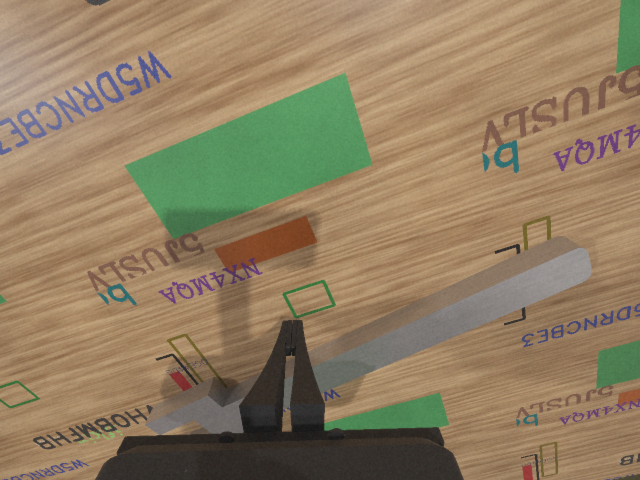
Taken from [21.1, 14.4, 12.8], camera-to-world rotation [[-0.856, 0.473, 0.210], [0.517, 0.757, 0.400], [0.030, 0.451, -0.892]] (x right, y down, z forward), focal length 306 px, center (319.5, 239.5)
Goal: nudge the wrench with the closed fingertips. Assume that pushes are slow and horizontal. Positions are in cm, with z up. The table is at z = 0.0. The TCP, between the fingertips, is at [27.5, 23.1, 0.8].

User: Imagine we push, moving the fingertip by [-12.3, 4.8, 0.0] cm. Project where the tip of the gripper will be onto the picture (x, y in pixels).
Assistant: [560, 282]

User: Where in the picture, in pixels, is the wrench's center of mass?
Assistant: [328, 366]

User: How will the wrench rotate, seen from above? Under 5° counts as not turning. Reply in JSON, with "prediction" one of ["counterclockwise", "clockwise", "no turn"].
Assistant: {"prediction": "clockwise"}

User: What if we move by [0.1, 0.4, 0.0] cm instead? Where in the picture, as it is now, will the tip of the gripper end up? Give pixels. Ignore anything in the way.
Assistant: [296, 329]

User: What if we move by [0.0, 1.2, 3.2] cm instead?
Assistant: [305, 394]
